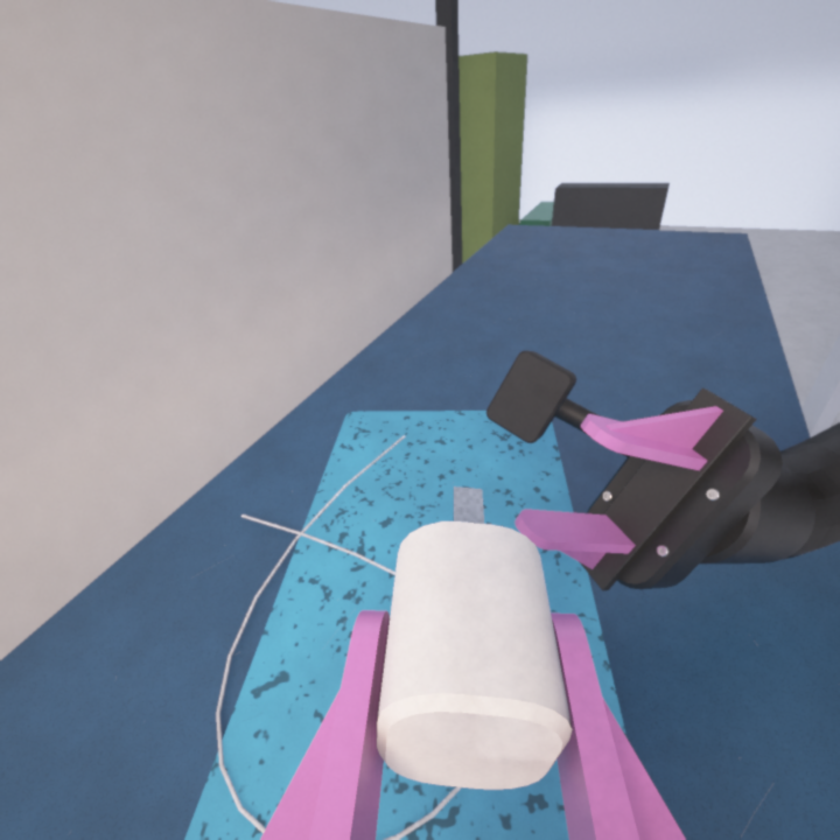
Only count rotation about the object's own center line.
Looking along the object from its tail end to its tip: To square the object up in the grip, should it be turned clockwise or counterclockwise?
Counterclockwise
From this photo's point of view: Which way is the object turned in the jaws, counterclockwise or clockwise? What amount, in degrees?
Clockwise, 8°
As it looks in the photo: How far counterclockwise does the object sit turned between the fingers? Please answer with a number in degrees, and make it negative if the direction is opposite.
-8
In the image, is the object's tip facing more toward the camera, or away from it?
Away
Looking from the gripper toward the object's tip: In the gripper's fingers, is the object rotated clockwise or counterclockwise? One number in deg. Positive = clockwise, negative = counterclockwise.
8
